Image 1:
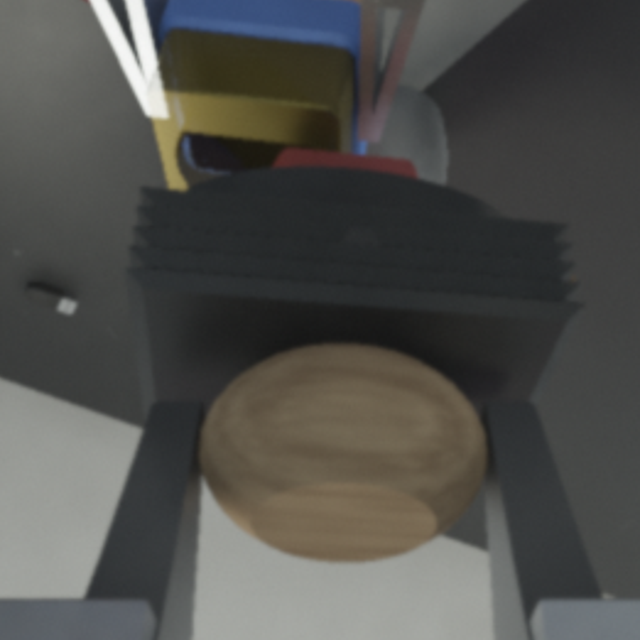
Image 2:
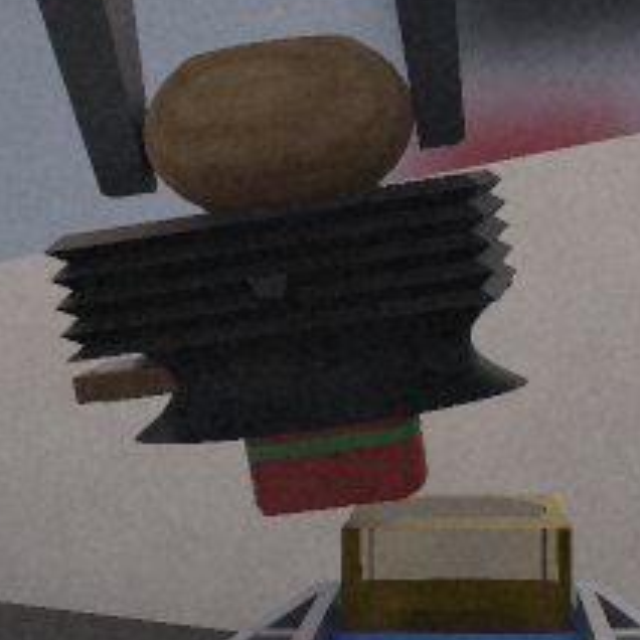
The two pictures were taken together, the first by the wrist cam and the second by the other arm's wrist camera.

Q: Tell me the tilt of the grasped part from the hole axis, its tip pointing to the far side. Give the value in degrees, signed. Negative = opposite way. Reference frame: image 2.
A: 7

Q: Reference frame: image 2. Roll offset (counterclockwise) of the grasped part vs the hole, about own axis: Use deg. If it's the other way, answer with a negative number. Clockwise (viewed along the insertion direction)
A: -6

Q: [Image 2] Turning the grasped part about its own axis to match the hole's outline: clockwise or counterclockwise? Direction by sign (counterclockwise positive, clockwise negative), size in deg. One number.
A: 6

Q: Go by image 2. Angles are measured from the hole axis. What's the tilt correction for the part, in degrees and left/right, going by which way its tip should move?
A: 9° left

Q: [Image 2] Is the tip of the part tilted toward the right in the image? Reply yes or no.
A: yes

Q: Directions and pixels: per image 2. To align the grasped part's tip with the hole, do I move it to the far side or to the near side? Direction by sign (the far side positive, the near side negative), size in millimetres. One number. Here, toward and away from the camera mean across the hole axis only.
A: 0.4

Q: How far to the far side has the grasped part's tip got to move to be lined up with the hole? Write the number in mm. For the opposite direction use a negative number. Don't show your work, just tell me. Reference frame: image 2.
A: 0.4
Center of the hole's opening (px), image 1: (249, 171)
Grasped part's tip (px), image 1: (343, 187)
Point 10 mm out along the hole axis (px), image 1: (237, 216)
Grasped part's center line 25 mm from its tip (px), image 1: (343, 298)
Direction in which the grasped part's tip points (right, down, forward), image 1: [0.00, -0.84, 0.55]
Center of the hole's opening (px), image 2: (458, 509)
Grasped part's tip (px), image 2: (344, 494)
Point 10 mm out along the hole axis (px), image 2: (458, 440)
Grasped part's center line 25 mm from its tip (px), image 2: (315, 324)
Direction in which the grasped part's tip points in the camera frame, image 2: [0.15, 0.98, 0.10]
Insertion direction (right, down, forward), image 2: [0.00, 1.00, -0.03]
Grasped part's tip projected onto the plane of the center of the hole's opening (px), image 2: (344, 511)
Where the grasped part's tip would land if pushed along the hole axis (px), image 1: (345, 176)

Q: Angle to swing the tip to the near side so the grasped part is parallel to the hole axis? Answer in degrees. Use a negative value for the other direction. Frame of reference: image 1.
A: 9

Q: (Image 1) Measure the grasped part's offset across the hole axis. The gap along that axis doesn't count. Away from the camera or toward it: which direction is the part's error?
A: Toward the camera.

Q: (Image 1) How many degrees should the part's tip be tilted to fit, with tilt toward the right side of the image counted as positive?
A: 7°

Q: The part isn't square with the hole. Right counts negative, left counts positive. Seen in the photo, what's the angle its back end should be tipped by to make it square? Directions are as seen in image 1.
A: 7°

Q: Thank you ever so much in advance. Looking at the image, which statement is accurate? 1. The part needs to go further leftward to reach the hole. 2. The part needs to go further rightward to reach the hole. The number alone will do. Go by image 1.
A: 1
